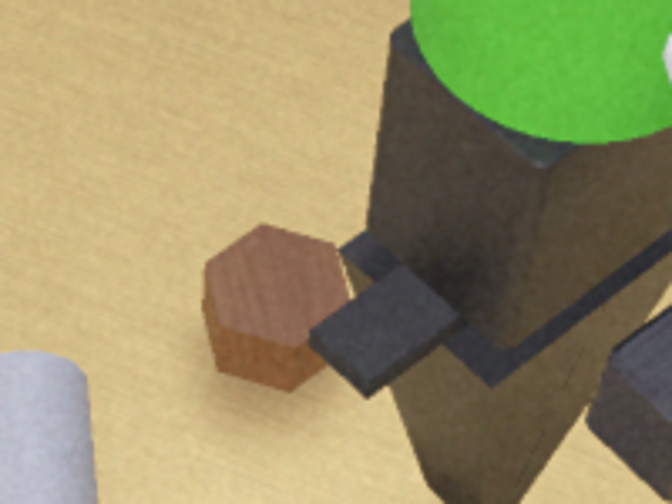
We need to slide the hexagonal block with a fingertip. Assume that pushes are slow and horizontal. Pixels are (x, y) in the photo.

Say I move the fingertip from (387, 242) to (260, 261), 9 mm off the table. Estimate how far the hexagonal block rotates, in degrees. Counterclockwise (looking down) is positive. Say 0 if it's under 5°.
40
